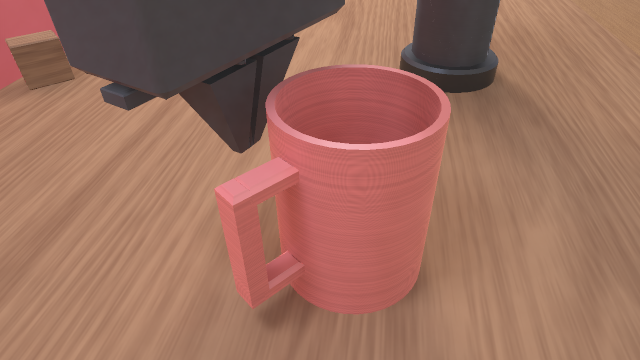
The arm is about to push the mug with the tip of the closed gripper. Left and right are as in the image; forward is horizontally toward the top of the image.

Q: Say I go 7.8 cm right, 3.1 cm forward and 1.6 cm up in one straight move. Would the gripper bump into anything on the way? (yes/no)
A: yes
